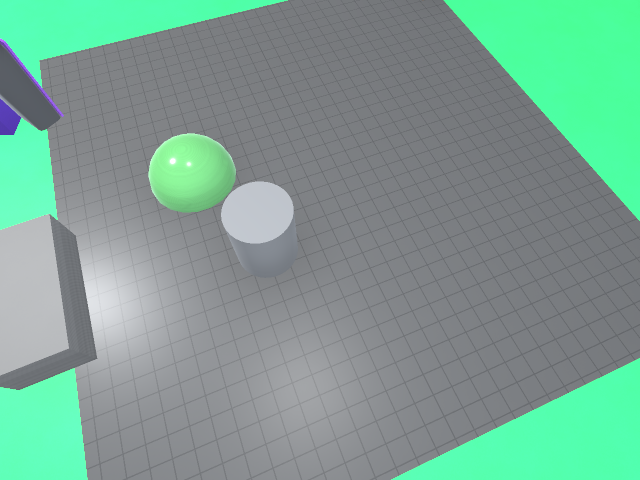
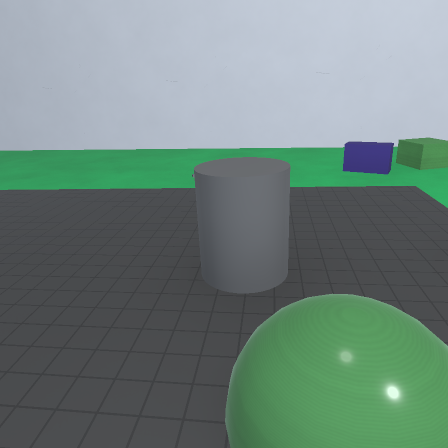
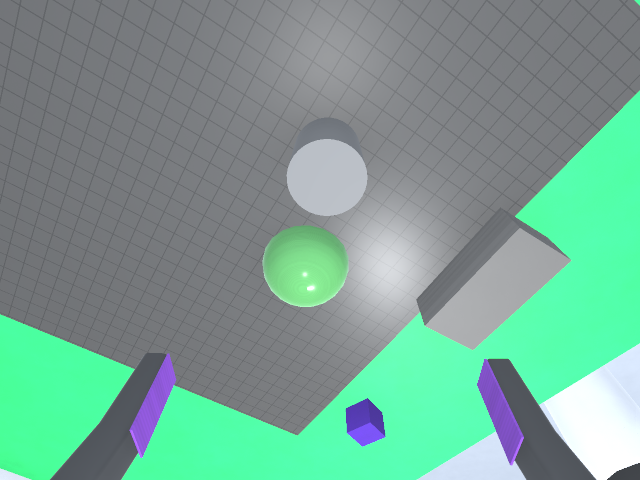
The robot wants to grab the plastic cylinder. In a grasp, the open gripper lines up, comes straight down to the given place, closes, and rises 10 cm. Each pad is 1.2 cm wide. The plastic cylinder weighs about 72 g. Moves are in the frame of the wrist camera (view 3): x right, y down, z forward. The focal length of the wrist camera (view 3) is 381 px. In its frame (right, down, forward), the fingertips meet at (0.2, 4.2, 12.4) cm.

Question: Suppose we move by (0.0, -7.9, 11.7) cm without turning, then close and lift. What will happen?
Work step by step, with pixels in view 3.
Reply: Open fingertips: (244, 180) and (402, 181)
Their height above the table: 2.1 cm
Way in: clear.
The fingers overlap it by 3.2 cm from their tips.
Width at the pads: 4.0 cm
Once gripped, the pads press on it about 20° from head-on.
Weight: about 72 g
Center of mass: (327, 163), 1.3 cm horizontally from the middle of where it's gripped
The pads can hold that.
Answer: It's held firmly, and lifts cleanly.
